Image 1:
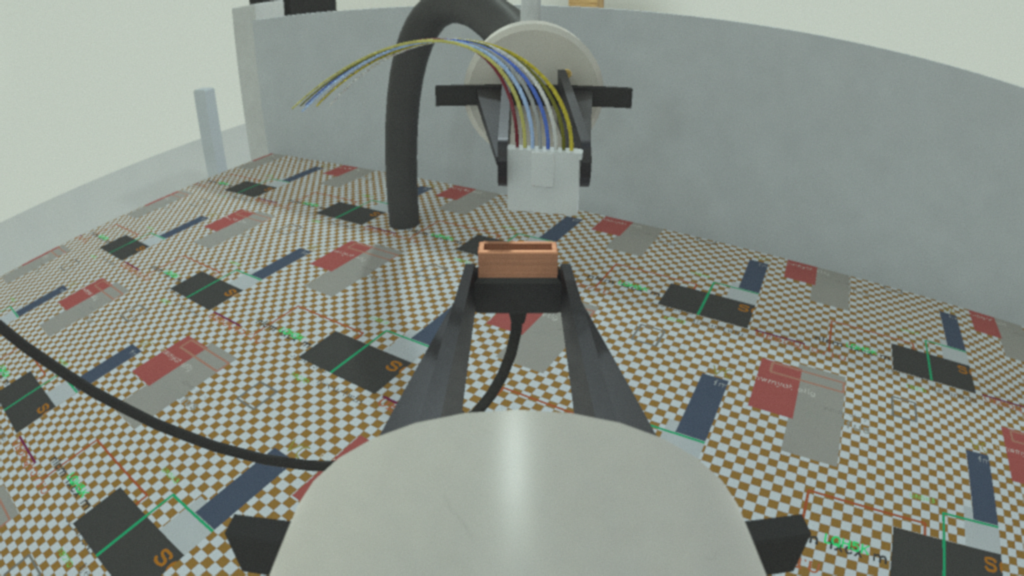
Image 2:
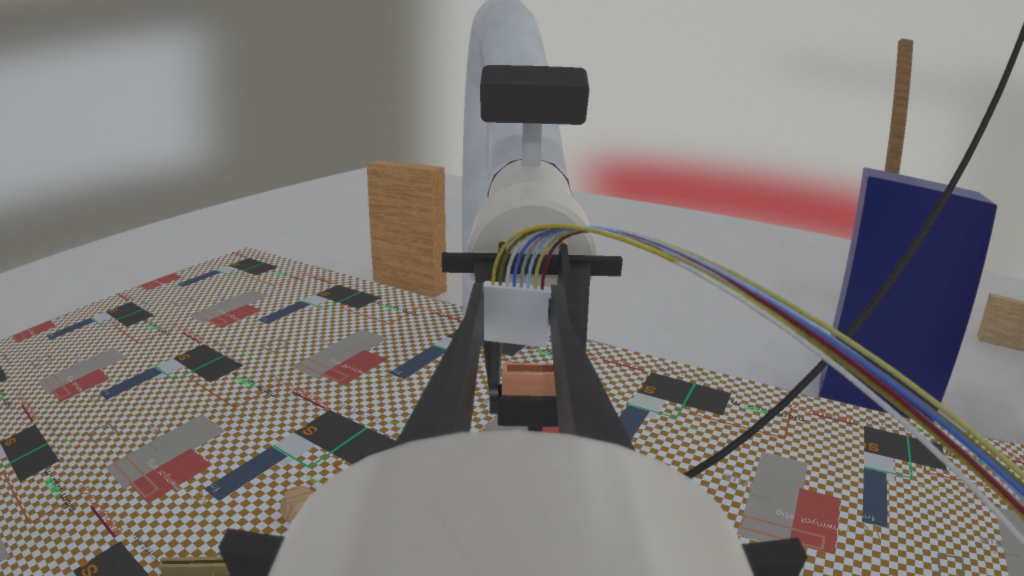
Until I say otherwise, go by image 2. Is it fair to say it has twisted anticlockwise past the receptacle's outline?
No

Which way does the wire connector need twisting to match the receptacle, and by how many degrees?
Counterclockwise, 11°

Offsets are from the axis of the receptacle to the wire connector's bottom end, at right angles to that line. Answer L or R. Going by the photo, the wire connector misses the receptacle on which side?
L

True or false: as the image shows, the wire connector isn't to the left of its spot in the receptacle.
False

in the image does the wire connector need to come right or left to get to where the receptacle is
right

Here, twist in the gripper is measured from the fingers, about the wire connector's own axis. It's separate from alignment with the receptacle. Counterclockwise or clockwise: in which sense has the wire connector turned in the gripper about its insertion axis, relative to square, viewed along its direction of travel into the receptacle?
Clockwise

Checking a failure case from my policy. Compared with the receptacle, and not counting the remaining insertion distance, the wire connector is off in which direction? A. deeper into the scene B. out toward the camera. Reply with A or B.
B
